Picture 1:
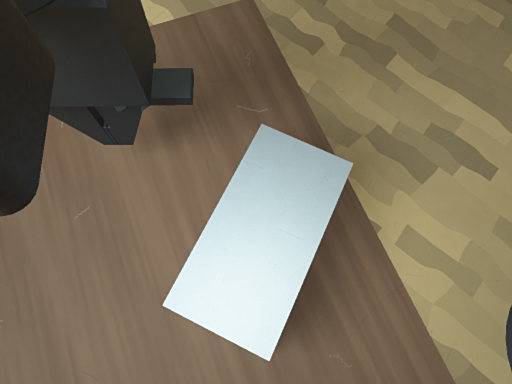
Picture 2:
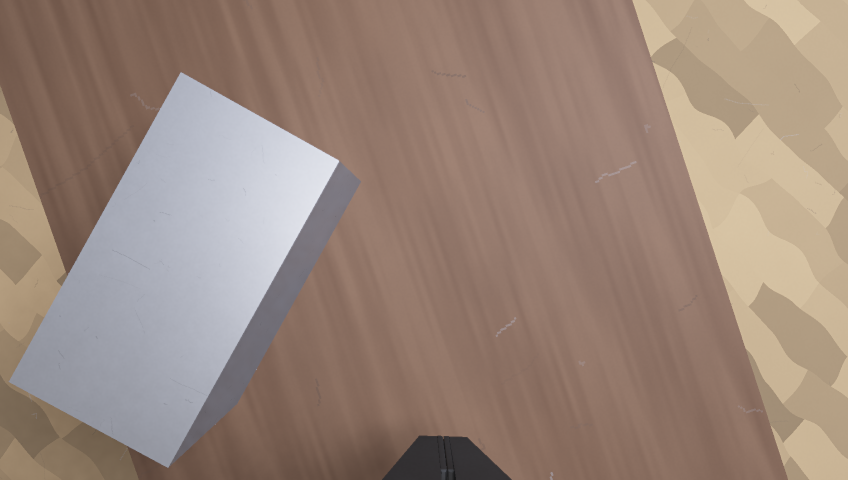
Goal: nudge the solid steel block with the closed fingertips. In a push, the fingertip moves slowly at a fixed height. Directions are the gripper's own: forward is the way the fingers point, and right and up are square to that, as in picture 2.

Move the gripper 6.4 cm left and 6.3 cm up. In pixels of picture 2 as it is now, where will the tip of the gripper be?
(247, 237)

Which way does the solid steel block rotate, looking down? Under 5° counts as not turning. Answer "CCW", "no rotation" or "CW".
CCW
